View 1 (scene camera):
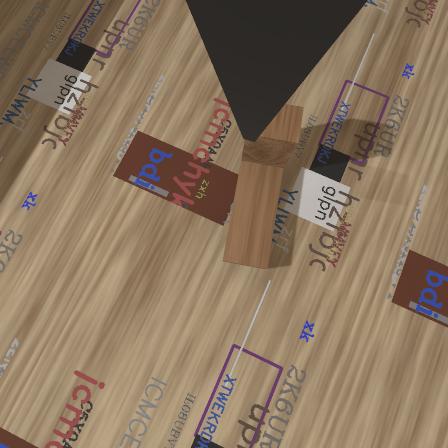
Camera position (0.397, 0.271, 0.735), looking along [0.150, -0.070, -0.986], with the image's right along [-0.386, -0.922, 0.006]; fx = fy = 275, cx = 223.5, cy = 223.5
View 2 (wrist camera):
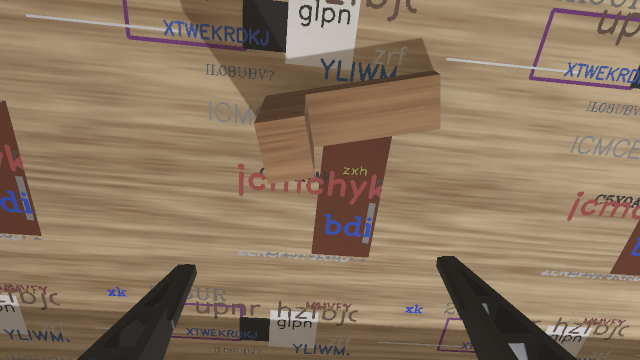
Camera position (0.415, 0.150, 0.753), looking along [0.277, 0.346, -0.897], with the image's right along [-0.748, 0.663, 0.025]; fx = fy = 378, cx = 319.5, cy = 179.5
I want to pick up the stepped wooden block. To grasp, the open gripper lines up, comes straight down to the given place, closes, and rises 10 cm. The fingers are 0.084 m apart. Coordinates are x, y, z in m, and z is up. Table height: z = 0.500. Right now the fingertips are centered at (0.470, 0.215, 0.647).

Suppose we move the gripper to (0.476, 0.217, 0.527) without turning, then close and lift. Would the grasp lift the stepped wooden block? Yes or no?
Yes
